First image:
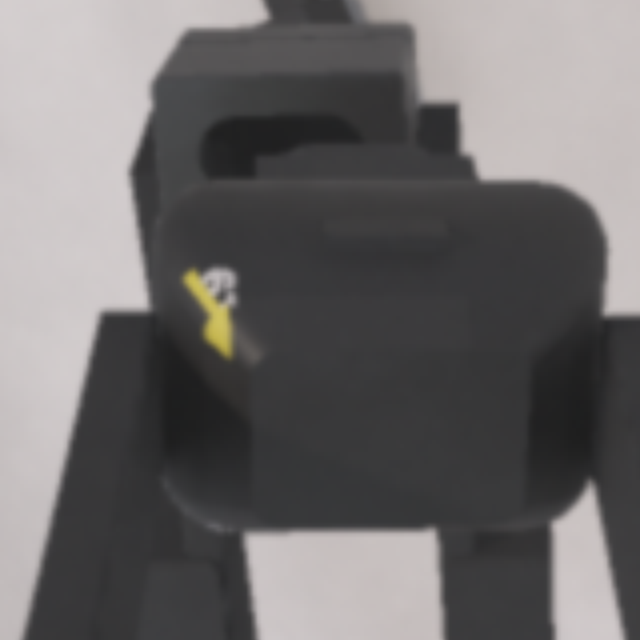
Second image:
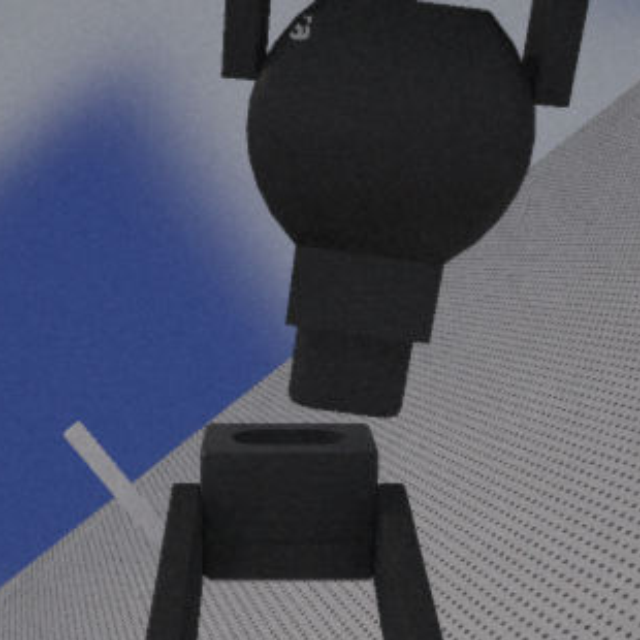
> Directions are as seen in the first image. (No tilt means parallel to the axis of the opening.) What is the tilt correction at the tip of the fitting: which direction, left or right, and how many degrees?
Right, 7°
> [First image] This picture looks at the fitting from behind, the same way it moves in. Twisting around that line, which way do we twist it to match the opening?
Counterclockwise.
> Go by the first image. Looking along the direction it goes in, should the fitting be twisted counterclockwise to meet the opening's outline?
Yes.
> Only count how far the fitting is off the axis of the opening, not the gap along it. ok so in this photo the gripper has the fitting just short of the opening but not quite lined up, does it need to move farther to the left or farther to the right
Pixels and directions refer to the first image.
farther to the left
